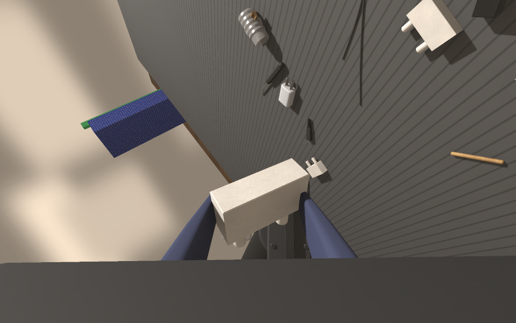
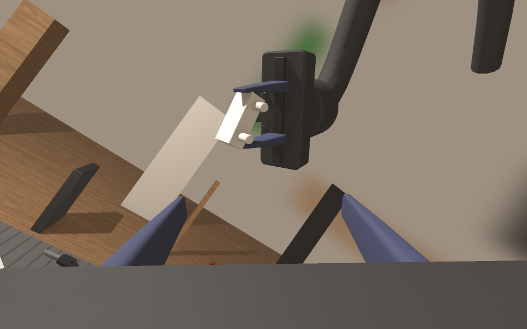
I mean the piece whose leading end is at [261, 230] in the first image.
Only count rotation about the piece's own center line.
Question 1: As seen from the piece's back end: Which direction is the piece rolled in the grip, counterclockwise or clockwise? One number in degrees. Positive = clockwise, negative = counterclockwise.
-29.8
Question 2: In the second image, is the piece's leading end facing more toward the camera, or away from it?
Toward
